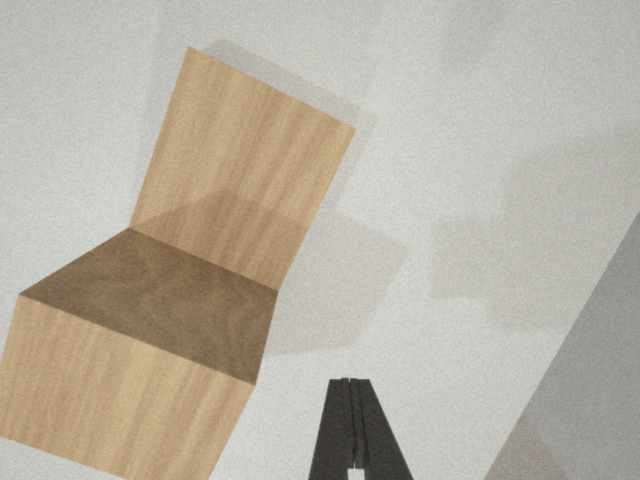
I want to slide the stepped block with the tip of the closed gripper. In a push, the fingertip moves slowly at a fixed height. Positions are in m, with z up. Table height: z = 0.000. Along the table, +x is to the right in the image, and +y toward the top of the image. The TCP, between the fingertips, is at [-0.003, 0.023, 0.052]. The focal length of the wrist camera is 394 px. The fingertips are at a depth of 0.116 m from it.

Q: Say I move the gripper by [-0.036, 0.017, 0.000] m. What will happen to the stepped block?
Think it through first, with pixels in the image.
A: The push goes from [348, 390] to [221, 338].
In the image, it goes mostly left.
The center of mass is at [182, 300]. Projected to the push's height, it's at [153, 341].
The push's line passes above the center of mass.
Pushing left, above the center of mass, turns it counterclockwise.
Answer: It slides, and turns counterclockwise by about 10° (seen from above).
